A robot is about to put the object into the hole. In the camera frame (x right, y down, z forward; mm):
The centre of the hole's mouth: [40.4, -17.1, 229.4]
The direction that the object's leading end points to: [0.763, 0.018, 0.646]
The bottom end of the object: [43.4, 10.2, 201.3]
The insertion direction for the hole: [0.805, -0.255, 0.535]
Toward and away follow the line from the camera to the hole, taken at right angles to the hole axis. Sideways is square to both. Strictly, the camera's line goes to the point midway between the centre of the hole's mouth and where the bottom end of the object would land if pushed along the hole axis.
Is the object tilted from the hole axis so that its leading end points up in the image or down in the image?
Down
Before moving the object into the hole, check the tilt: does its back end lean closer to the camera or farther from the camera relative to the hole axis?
Closer
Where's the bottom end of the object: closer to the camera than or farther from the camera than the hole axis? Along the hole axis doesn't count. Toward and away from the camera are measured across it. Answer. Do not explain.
Closer
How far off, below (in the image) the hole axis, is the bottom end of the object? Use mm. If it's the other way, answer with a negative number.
28
